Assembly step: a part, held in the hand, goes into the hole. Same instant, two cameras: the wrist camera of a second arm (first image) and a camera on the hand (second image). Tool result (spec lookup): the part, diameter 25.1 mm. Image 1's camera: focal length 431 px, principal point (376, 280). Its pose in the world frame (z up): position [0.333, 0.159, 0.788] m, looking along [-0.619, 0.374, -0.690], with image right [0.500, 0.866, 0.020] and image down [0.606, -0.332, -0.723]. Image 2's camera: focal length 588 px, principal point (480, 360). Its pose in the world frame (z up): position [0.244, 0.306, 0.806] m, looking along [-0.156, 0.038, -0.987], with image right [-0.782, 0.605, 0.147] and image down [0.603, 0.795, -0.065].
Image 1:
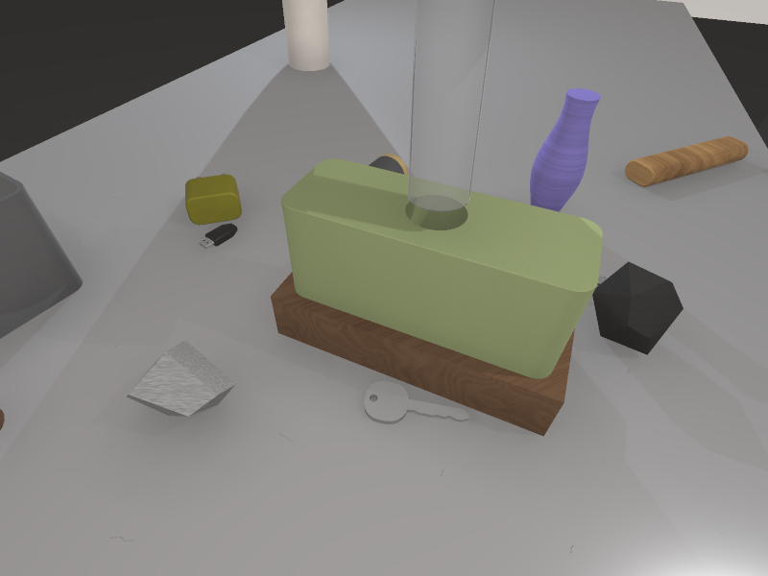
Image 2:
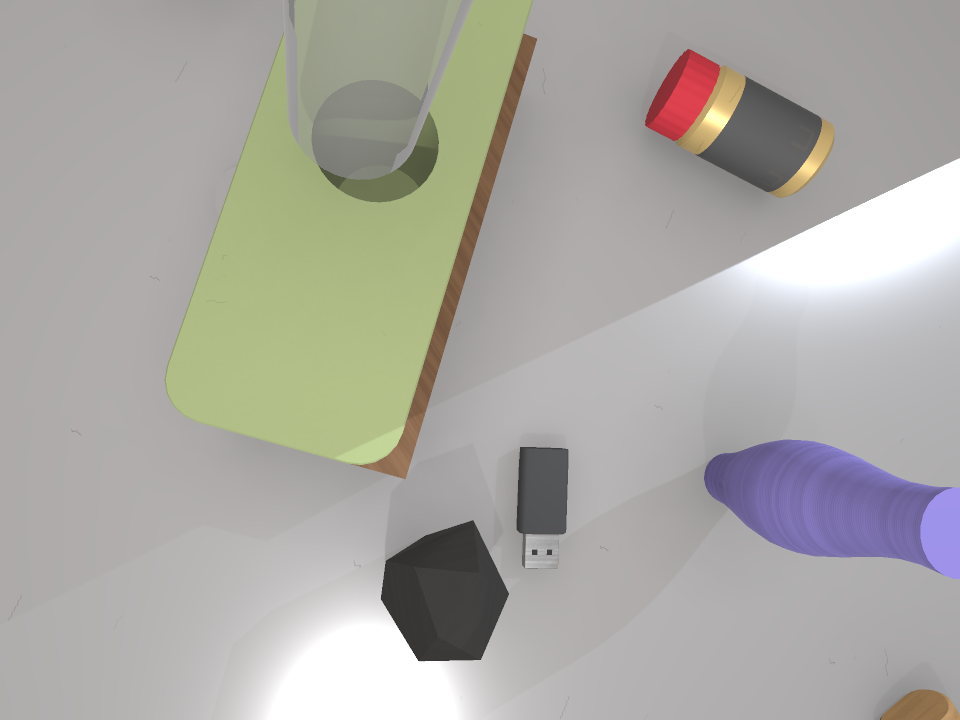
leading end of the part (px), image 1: (438, 199)
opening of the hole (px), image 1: (436, 211)
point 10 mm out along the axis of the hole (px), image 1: (439, 191)
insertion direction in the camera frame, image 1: [-0.02, 0.72, 0.69]
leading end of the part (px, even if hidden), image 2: (354, 120)
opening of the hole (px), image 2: (376, 140)
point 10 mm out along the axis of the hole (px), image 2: (374, 118)
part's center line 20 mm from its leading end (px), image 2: (365, 60)
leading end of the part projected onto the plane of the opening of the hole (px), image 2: (357, 139)
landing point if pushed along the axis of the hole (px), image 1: (436, 216)
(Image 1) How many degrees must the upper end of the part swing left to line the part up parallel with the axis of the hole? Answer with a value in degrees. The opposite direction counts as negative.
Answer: -3
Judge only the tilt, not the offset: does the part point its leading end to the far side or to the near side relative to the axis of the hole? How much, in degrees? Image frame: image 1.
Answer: 8° to the near side
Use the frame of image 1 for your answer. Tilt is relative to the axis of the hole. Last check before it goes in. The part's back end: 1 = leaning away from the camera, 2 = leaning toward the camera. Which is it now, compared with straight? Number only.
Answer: 1
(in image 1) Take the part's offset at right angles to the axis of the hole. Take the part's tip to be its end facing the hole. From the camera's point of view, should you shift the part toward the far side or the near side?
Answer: The far side
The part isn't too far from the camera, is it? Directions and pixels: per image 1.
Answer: No, it isn't.
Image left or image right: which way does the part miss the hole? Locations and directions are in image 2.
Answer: Image left
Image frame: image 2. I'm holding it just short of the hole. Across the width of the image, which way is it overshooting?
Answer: To the left.
